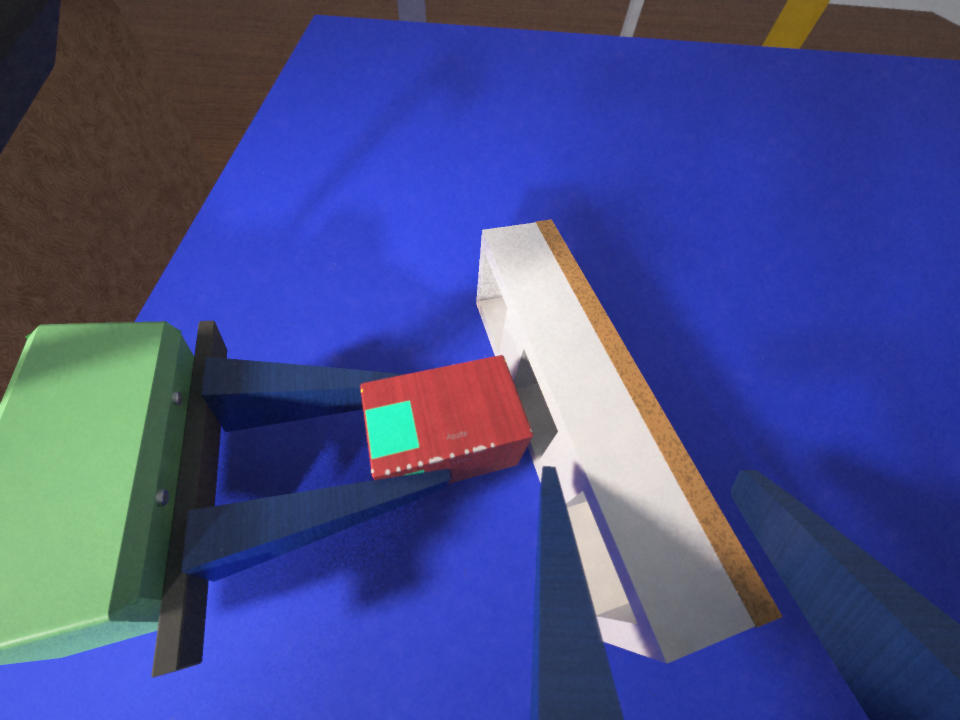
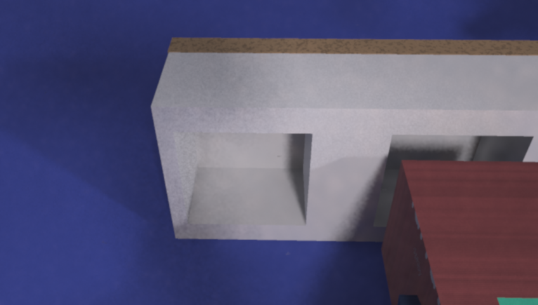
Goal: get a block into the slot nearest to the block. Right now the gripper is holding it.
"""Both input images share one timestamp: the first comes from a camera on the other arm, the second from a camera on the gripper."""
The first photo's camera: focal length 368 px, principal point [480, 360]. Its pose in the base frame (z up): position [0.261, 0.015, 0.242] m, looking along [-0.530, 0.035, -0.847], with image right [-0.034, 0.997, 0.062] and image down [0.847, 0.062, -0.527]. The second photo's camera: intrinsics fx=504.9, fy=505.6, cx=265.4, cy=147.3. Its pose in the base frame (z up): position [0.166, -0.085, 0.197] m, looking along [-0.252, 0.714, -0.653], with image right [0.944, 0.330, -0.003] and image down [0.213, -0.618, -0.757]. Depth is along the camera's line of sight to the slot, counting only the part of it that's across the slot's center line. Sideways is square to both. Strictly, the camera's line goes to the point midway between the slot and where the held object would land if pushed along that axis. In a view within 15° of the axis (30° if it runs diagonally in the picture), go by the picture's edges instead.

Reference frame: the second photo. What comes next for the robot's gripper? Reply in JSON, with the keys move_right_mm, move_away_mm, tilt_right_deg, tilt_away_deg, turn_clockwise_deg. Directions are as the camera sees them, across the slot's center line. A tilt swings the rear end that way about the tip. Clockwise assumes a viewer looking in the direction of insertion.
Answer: {"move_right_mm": -0.2, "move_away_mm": 0.3, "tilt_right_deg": 0, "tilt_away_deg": 0, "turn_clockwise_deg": 0}
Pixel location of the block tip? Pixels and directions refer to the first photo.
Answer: [511, 411]
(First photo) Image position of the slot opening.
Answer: [531, 407]
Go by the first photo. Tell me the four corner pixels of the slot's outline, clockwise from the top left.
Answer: [523, 347], [558, 431], [538, 462], [511, 389]
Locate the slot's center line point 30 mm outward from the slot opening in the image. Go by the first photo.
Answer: [472, 421]
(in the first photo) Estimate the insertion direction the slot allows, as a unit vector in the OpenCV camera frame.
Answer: [0.96, -0.20, 0.20]
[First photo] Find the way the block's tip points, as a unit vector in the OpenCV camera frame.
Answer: [0.96, -0.20, 0.20]
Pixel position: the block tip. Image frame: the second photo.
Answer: [454, 207]
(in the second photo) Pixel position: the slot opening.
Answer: [446, 185]
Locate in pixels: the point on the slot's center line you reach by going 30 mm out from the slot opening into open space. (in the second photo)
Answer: [472, 258]
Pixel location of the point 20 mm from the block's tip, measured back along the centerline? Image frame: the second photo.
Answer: [472, 258]
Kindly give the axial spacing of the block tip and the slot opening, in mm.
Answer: 10.3
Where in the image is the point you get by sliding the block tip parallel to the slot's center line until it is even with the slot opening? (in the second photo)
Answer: [446, 184]
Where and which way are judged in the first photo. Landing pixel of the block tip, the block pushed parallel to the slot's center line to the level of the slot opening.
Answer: [531, 406]
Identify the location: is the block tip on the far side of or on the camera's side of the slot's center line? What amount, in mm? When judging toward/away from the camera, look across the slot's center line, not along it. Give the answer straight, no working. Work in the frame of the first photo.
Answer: 0.3 mm to the camera's side
